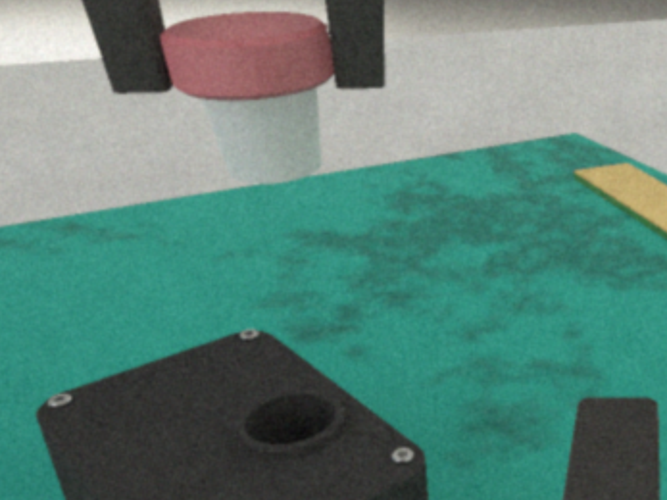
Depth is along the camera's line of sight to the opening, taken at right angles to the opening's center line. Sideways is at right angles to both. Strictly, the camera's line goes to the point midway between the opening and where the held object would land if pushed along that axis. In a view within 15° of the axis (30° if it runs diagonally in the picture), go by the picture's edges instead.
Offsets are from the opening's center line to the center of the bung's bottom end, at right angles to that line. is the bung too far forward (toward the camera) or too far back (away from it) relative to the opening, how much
too far forward, 6.5 mm

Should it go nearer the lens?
No

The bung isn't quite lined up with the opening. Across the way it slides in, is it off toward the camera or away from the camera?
toward

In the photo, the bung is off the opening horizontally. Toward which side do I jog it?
The left side

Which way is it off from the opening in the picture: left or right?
Right

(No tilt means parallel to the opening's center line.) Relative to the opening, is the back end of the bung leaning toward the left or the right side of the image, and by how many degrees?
Toward the left side, 4 degrees

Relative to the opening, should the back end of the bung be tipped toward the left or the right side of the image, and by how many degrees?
Toward the right side, 4 degrees
